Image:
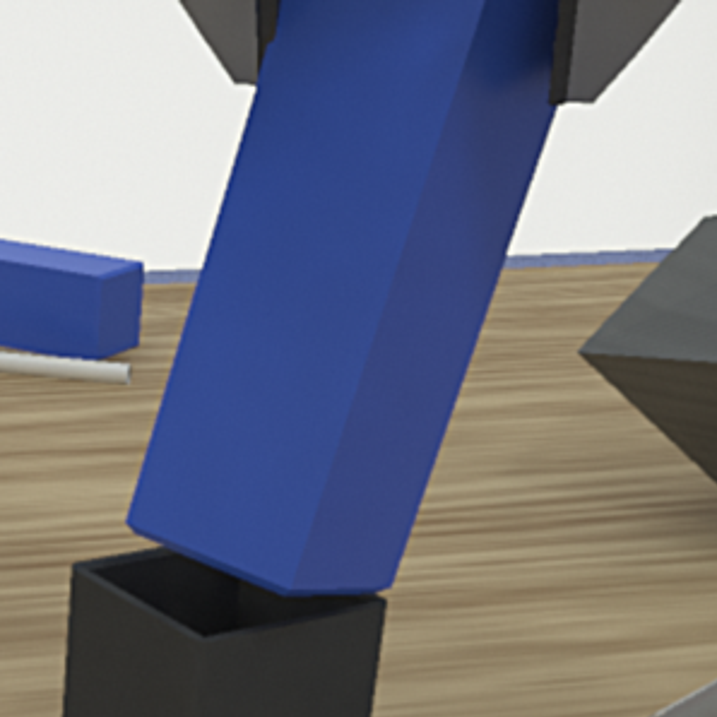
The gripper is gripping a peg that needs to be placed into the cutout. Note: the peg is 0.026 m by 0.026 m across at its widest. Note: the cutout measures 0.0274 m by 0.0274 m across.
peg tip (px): (256, 563)
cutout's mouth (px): (225, 582)
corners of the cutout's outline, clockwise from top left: (85, 566), (244, 536), (372, 600), (204, 635)
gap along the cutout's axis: 5.4 mm
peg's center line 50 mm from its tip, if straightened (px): (297, 176)
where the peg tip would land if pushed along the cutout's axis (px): (252, 601)
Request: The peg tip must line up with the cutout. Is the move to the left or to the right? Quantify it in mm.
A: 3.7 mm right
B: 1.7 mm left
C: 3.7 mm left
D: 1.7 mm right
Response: C
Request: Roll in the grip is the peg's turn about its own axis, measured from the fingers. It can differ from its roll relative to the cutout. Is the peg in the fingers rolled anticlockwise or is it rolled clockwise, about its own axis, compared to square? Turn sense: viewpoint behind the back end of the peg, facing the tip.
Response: clockwise
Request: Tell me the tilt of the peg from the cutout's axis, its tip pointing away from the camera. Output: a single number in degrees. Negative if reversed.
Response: -10
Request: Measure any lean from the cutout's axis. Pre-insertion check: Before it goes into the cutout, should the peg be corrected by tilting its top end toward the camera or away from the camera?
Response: Its top end should be tilted 10° toward the camera.
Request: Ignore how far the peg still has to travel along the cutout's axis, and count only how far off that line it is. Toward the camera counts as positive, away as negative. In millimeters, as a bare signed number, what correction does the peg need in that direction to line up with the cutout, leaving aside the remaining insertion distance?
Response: -6.2
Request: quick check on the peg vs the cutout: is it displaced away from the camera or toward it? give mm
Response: toward the camera, 6.2 mm
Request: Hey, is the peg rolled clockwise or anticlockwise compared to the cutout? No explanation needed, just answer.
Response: anticlockwise
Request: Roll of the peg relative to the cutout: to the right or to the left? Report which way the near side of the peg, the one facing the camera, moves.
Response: right
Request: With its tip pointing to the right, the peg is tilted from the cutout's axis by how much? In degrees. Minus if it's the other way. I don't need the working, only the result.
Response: -12
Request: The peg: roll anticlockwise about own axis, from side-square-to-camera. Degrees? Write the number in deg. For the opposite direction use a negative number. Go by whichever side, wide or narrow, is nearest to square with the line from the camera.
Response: -30
